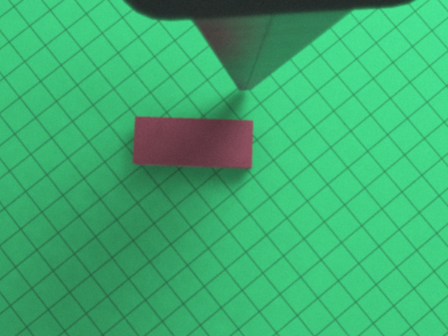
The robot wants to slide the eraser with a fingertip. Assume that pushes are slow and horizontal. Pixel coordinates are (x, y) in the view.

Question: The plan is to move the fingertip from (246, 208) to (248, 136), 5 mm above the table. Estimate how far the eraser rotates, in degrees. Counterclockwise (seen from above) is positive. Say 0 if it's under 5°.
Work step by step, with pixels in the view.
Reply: In the view, it goes mostly up.
The center of mass is at (194, 143).
The push's line passes right of the center of mass.
Pushing up, right of the center of mass, turns it counterclockwise.
Answer: 26
